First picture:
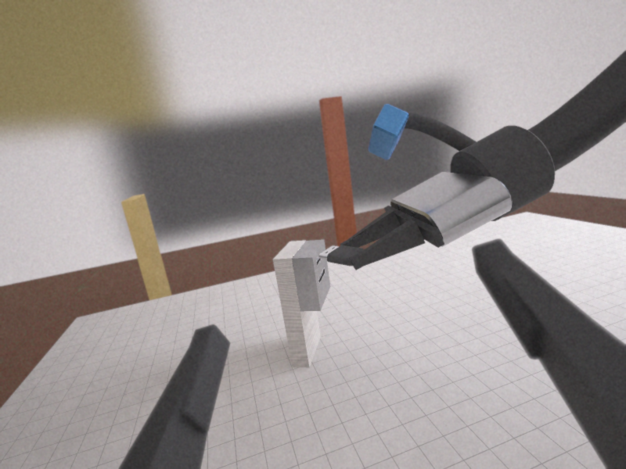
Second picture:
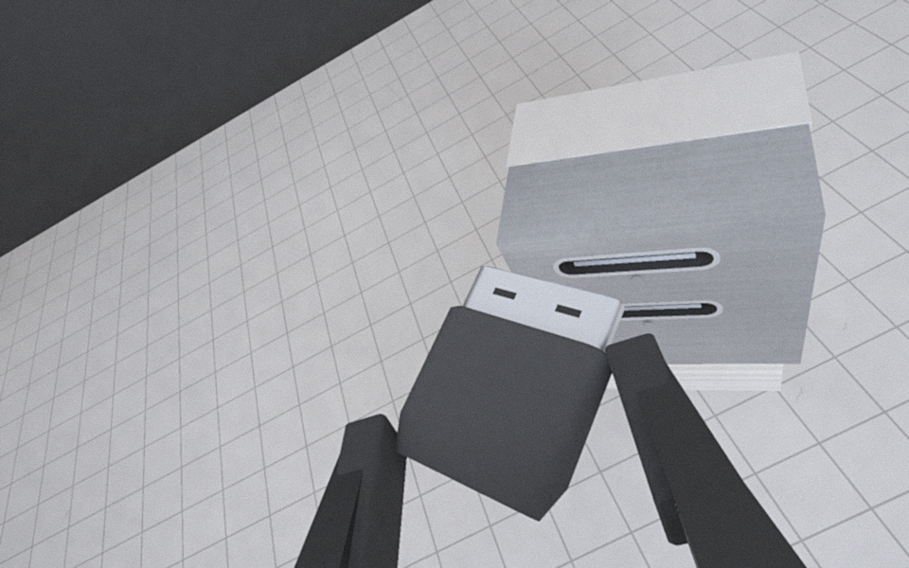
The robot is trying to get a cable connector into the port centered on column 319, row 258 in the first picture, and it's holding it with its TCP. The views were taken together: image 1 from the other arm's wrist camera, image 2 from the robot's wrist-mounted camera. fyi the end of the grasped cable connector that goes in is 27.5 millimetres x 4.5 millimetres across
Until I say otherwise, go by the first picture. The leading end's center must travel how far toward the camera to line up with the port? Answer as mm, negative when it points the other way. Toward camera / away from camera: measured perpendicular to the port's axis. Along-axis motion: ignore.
-15.2
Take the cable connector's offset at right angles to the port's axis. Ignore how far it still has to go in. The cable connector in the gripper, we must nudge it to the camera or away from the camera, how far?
Away from the camera, 15.2 mm.
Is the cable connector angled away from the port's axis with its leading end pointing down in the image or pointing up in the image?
Up
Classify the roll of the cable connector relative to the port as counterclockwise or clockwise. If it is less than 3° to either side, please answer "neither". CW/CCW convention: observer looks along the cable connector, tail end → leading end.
neither
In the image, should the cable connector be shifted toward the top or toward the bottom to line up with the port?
Toward the bottom
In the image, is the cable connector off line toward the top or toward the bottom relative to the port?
Toward the top
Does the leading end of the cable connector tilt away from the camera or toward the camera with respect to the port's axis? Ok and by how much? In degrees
16° away
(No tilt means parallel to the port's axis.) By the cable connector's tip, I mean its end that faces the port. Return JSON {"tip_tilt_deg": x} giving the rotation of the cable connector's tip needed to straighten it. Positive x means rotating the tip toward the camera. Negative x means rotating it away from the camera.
{"tip_tilt_deg": 16}
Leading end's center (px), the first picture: (326, 251)
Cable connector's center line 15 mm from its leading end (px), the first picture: (340, 254)
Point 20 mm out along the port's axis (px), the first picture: (339, 257)
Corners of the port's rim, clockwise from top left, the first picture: (321, 251), (322, 255), (316, 265), (316, 260)
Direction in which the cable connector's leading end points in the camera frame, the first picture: [-0.85, -0.12, 0.51]
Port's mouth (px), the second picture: (632, 263)
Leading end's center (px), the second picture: (548, 285)
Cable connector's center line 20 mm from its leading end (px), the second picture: (503, 391)
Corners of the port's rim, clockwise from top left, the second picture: (556, 261), (712, 250), (713, 265), (562, 275)
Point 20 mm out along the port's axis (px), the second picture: (630, 360)
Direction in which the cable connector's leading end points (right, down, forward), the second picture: [0.42, -0.87, 0.27]
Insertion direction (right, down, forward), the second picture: [0.17, -0.85, 0.50]
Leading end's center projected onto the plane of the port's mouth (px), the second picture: (553, 237)
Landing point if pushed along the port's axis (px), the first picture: (315, 252)
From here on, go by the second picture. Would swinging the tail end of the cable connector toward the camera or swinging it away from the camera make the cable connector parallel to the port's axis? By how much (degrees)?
10° toward
